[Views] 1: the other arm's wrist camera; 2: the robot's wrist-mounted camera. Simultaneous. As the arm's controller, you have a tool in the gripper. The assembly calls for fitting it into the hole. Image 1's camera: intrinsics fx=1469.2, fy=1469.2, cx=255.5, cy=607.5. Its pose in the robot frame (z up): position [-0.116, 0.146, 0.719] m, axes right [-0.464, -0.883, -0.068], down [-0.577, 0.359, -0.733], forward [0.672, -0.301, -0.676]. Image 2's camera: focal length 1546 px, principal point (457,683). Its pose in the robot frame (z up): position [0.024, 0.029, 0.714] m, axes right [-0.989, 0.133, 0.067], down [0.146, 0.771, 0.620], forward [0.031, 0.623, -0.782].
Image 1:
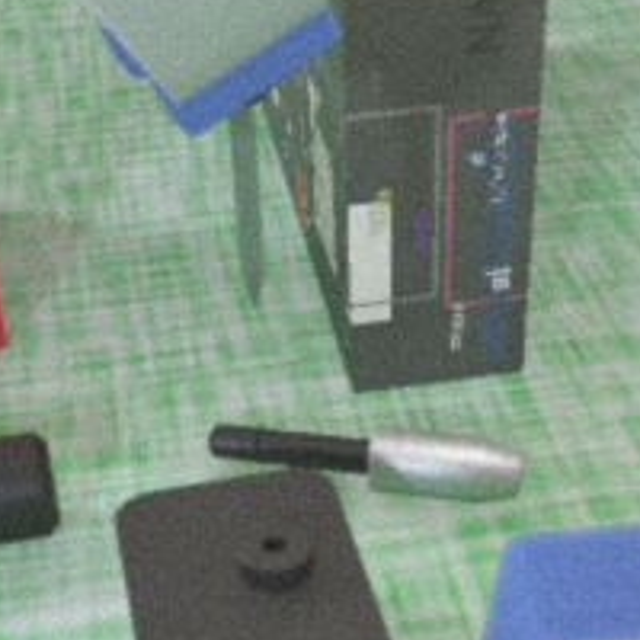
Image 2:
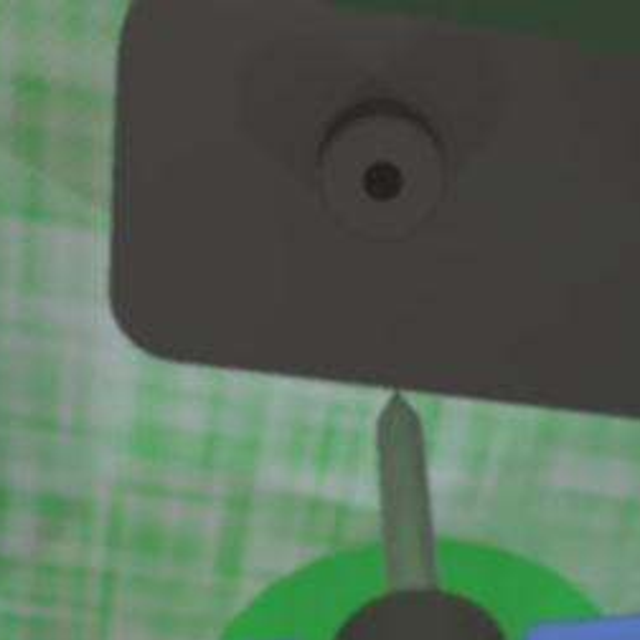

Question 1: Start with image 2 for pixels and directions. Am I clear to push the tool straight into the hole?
Yes. It's lined up and straight, so slide it straight in.
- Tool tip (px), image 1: (255,308)
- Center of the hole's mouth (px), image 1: (274,544)
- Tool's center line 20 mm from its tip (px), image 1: (244,157)
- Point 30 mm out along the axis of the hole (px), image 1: (260,365)
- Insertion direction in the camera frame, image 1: [0.07, 0.73, 0.68]
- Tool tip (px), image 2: (396,394)
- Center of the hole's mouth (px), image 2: (382,181)
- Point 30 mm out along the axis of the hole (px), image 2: (395,337)
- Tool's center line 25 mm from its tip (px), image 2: (414,615)
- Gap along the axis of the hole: 38.3 mm
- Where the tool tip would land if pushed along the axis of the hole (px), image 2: (380,181)
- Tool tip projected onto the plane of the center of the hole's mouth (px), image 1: (273,543)
